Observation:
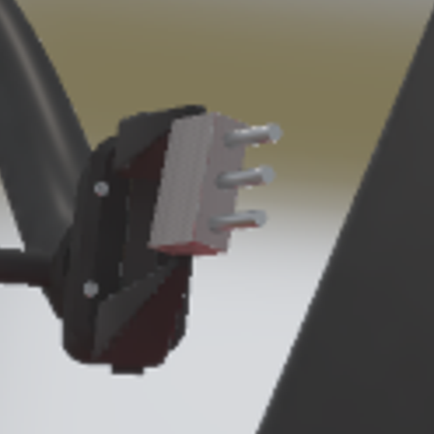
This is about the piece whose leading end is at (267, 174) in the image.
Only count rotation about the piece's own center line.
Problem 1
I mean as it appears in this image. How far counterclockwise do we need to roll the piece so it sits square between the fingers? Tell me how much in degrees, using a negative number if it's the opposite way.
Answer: 6.6

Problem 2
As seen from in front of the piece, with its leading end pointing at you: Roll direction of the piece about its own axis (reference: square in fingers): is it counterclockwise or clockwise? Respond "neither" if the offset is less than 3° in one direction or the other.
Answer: clockwise

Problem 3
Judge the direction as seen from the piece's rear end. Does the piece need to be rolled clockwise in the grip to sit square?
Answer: yes
